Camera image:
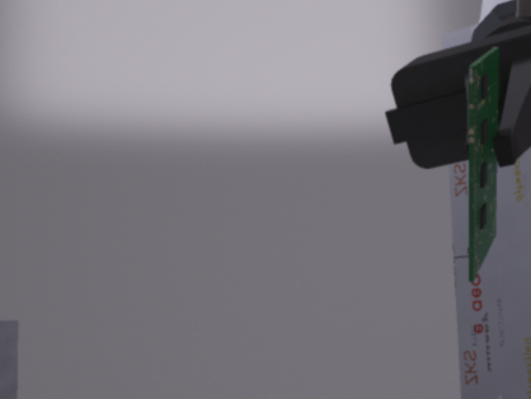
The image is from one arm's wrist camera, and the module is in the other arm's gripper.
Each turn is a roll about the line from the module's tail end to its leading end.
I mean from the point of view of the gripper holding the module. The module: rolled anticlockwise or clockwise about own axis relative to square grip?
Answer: Anticlockwise
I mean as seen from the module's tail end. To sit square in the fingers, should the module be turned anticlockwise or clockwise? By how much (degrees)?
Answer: Clockwise, 15°
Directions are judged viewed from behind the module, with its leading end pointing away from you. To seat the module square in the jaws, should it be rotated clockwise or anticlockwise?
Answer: Clockwise
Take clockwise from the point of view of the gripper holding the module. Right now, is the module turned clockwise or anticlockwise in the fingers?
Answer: Anticlockwise
